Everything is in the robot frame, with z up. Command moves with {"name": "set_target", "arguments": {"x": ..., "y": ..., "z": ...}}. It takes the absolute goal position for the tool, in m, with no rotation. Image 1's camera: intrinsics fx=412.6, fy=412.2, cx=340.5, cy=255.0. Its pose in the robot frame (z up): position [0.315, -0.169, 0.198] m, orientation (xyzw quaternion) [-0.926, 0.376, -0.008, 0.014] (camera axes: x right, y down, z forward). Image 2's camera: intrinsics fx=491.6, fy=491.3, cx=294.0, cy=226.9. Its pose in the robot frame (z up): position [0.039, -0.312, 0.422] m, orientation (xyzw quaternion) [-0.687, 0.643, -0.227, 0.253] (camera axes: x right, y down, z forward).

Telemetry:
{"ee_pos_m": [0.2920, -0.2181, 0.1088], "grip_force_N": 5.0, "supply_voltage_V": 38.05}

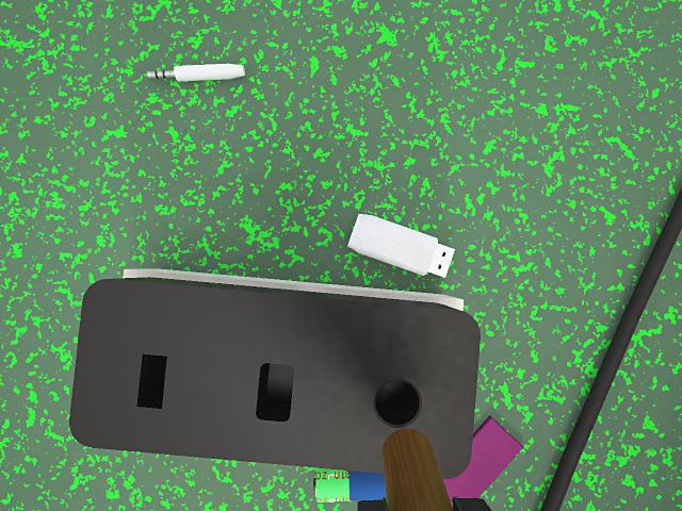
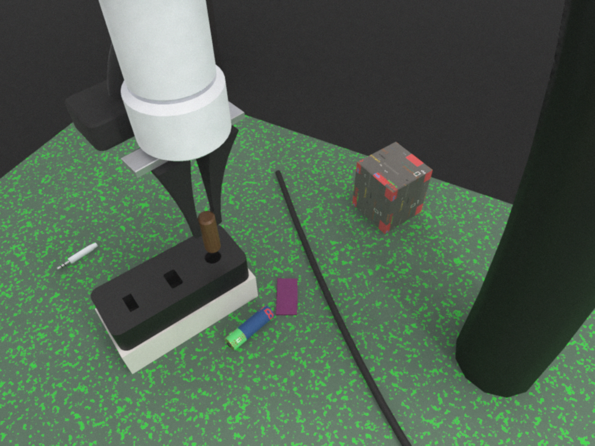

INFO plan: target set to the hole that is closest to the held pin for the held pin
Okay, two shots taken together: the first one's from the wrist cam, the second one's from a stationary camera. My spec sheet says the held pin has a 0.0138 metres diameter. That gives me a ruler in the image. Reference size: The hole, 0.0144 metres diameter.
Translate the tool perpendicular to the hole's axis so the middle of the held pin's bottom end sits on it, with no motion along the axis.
{"name": "set_target", "arguments": {"x": 0.2966, "y": -0.2141, "z": 0.1088}}

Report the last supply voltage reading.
38.05 V

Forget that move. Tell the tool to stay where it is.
{"name": "set_target", "arguments": {"x": 0.2920, "y": -0.2181, "z": 0.1088}}
